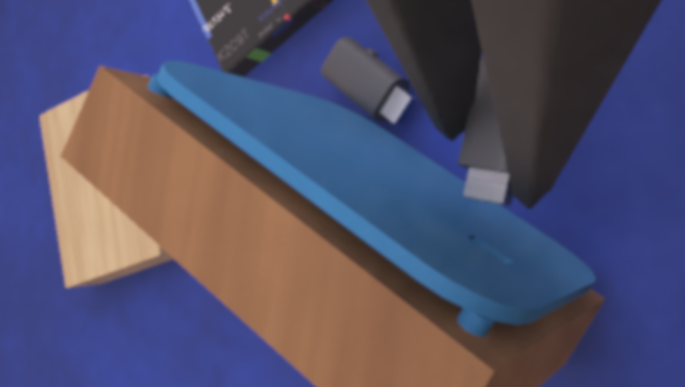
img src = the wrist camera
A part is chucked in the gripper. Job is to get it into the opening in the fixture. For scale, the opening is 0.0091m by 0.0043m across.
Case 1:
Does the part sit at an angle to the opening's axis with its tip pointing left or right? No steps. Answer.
right
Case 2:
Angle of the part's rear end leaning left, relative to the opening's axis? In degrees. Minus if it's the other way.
17
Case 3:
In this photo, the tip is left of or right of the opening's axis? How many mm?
left, 5 mm
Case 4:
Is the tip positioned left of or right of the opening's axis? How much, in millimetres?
left, 5 mm
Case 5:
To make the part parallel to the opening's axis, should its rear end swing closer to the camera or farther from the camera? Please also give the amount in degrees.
closer, 13 deg
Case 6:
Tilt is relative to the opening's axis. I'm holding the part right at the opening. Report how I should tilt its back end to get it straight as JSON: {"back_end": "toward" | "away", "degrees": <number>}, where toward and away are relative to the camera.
{"back_end": "toward", "degrees": 13}
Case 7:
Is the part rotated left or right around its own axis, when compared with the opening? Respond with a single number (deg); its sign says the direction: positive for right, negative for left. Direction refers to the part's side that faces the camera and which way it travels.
-8
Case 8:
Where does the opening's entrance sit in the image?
[490, 249]
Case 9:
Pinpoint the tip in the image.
[487, 201]
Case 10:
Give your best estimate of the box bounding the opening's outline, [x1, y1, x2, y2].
[466, 235, 513, 263]
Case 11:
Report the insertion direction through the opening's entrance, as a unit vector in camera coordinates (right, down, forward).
[-0.48, 0.86, 0.16]
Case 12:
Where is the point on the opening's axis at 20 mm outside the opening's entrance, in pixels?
[544, 155]
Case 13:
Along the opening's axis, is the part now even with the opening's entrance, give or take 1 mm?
no
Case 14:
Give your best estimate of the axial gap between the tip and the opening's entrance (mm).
7 mm
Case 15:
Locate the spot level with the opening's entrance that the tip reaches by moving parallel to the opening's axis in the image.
[468, 234]
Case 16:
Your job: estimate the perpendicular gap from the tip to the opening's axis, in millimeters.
5 mm
